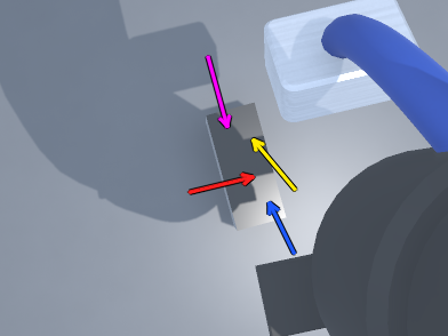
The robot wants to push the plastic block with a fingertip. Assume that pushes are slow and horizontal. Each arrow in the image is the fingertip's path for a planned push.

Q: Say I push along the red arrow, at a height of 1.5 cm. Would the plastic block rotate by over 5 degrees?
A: Yes

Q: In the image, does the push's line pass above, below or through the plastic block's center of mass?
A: Below it

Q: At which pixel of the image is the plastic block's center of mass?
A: (243, 167)
